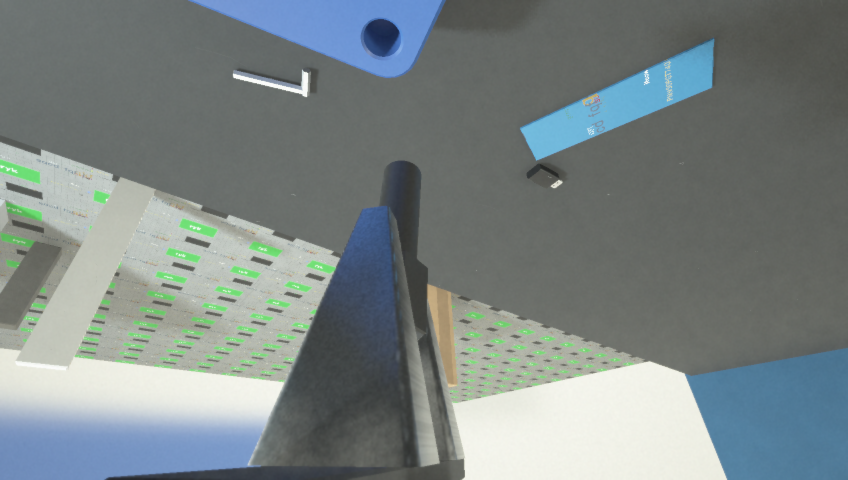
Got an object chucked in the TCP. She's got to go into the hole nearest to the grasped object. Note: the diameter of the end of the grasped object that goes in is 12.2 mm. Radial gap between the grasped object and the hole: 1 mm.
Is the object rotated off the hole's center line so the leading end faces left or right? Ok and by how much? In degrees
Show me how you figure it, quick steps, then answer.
Leading end at [402, 173]
20 mm back along its center line: [398, 219]
If it were straight, that would be at [402, 223]
The difference has a component of 4.7 px left
At about 3.42 px/mm, that's 4.7 / 3.42 = 1.4 mm
Its tail end leans asin(1.4 / 20) = 4° that way, so its leading end points right
Answer: 4° right

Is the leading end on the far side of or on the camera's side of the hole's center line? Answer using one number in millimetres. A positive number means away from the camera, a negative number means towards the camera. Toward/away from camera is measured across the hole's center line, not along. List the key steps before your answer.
Leading end at [402, 173], hole at [382, 40]
Gap along the axis ≈ 56.4 mm
Pushed straight in, it lands at [403, 71]
Its miss has a component of 29.6 px away from the camera
Scale that way ≈ 2.45 px/mm
Offset = 29.6 / 2.45 = 12.1 mm
Answer: 12.1

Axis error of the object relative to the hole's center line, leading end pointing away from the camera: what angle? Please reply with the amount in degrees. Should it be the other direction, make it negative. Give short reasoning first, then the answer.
Leading end at [402, 173]
20 mm back along its center line: [398, 219]
If it were straight, that would be at [402, 223]
The difference has a component of 3.6 px towards the camera
At about 2.01 px/mm, that's 3.6 / 2.01 = 1.8 mm
Its tail end leans asin(1.8 / 20) = 5° that way, so its leading end points away from the camera
Answer: 5

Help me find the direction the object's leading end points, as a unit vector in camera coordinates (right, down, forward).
[0.03, -0.78, 0.62]
